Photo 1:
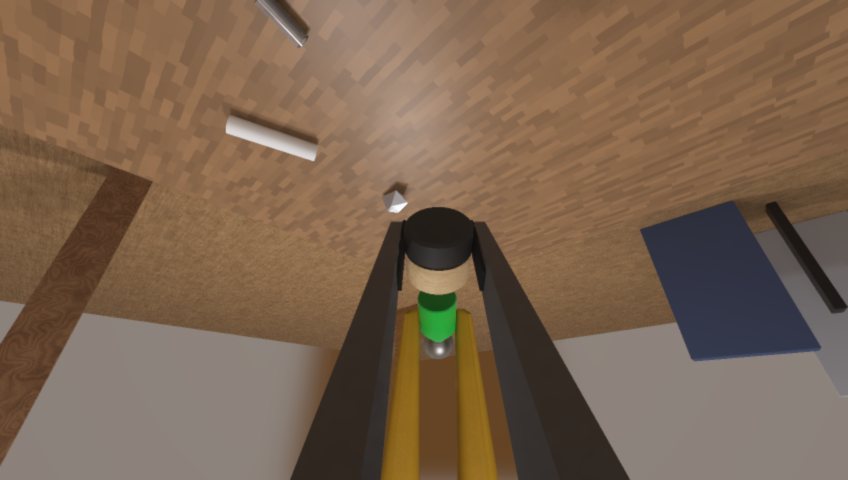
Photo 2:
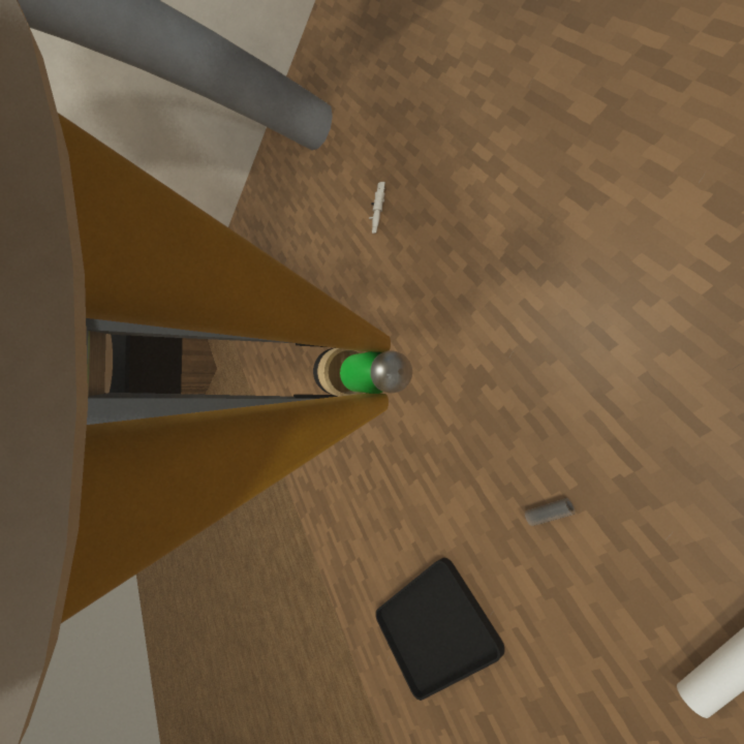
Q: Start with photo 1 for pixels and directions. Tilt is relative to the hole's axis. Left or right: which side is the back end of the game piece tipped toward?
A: Right

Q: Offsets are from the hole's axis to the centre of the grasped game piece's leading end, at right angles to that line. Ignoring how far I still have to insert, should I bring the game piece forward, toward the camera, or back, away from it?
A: I should bring it back.

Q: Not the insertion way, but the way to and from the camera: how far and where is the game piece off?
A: 1.0 mm too close to the camera
